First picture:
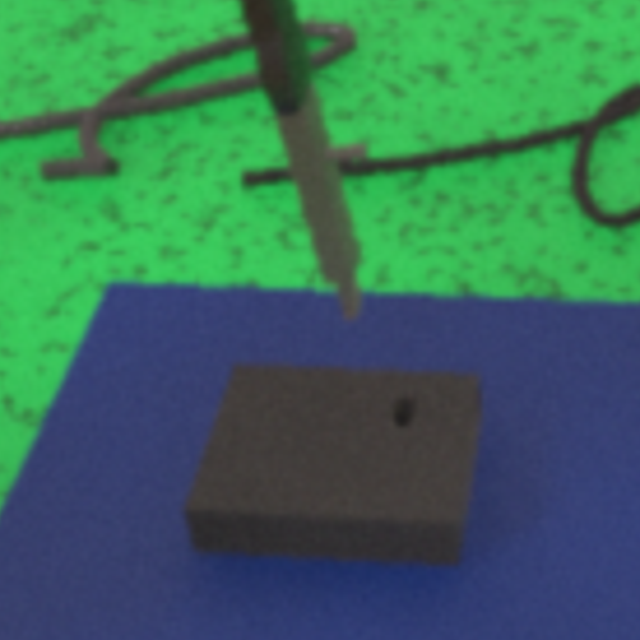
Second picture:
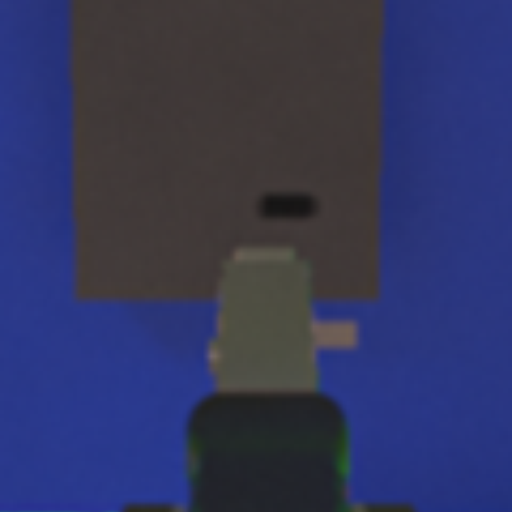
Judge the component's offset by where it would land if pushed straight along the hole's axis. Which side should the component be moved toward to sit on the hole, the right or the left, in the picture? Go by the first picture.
right
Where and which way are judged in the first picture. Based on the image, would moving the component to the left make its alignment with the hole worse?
Yes
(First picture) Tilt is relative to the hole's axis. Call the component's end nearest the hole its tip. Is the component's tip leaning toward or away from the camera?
It's leaning toward the camera.
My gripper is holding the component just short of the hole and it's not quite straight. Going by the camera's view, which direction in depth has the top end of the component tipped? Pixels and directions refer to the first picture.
Away from the camera
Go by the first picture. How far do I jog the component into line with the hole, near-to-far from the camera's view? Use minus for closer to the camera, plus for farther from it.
+1 mm
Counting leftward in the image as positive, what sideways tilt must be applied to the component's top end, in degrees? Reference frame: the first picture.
-8°
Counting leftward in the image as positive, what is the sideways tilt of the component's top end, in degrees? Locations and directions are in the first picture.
8°
